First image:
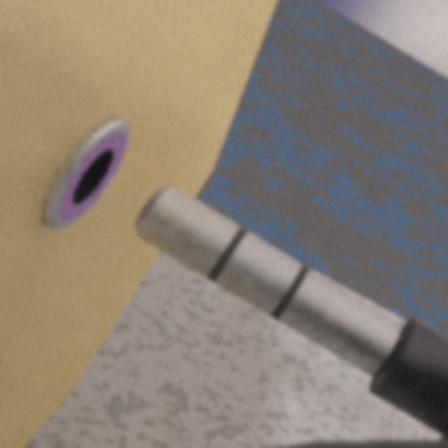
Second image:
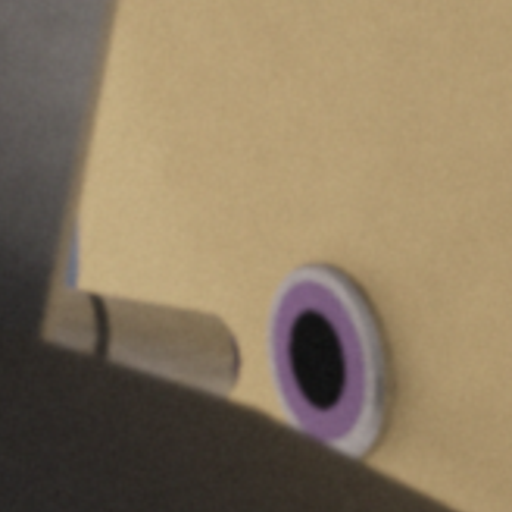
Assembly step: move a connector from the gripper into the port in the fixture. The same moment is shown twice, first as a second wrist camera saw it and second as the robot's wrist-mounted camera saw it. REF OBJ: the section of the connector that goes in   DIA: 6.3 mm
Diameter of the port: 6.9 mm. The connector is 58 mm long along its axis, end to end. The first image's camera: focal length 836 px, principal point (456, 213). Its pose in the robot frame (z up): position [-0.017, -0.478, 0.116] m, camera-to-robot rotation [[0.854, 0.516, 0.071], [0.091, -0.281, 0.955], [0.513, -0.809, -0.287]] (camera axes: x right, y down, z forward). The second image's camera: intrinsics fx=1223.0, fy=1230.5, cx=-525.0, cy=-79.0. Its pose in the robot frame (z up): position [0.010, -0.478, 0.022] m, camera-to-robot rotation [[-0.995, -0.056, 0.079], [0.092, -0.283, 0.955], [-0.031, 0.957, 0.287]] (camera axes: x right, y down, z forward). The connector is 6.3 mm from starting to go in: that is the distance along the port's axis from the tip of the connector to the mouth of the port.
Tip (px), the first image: (147, 205)
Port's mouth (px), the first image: (93, 176)
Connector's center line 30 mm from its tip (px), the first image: (392, 354)
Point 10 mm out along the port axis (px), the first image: (178, 226)
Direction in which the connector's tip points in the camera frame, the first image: [-0.83, -0.54, -0.17]
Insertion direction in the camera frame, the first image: [-0.85, -0.52, -0.07]
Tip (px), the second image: (225, 361)
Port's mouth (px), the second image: (316, 359)
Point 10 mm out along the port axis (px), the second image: (170, 347)
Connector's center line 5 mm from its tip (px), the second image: (151, 347)
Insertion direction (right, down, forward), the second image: [1.00, 0.06, -0.08]
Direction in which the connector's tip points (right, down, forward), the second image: [0.98, 0.14, -0.15]
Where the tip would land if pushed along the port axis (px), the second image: (318, 369)
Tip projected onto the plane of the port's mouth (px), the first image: (92, 174)
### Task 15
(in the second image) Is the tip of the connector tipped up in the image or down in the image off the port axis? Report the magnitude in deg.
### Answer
Down, 5.8 degrees
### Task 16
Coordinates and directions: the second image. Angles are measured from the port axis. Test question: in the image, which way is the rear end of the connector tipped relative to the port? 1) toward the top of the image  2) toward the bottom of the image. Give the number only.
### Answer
1
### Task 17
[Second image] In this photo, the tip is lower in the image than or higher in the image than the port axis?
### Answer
Lower
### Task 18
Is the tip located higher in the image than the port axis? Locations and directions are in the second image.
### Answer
No
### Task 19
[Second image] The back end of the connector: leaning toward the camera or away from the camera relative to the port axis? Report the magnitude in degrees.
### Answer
Away, 2.3 degrees
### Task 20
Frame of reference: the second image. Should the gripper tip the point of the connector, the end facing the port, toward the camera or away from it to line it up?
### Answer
Away from it
